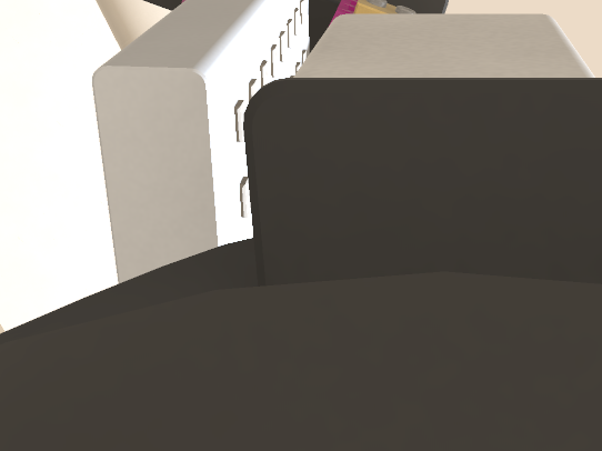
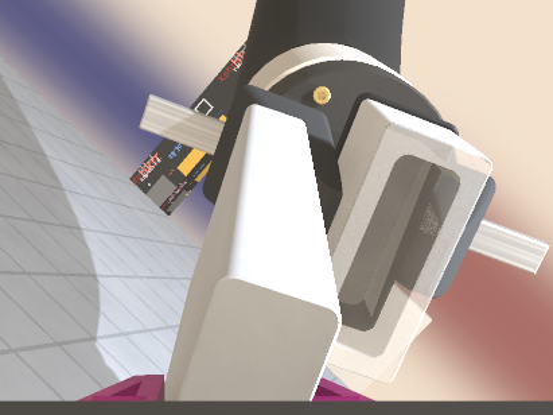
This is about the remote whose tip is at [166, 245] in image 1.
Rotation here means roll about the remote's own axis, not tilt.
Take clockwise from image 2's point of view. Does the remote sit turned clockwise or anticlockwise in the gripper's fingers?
clockwise
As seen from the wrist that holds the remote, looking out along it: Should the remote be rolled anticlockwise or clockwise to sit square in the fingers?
anticlockwise
